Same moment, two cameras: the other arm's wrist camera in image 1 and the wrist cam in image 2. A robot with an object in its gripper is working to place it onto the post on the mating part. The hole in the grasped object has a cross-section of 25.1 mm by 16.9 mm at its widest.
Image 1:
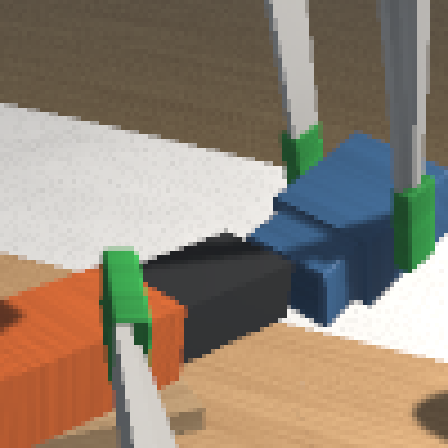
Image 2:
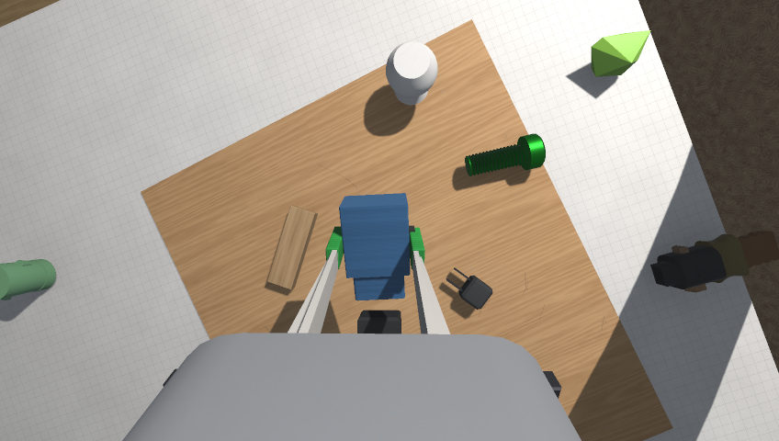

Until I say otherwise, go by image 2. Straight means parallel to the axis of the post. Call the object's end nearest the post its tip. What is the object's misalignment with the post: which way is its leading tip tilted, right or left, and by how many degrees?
Right, 2.4 degrees

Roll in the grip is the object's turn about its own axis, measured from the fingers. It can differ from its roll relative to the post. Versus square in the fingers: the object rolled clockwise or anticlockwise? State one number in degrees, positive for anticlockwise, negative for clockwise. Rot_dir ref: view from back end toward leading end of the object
-0.1

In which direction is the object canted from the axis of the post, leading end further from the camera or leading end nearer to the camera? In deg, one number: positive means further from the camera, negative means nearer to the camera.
17.7

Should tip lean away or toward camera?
toward

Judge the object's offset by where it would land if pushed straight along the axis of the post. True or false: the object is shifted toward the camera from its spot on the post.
False
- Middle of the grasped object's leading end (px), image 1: (286, 281)
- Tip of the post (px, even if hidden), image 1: (260, 272)
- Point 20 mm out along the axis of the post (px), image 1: (306, 252)
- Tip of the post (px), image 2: (379, 313)
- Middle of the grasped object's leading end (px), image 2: (380, 290)
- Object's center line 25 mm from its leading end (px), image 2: (378, 253)
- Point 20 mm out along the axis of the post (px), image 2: (379, 280)
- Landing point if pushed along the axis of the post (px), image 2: (380, 310)
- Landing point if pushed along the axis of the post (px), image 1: (257, 294)

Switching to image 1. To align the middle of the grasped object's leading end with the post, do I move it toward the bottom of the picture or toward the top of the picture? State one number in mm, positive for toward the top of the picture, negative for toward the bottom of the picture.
5

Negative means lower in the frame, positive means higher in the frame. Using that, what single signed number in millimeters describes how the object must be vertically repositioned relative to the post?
+5 mm
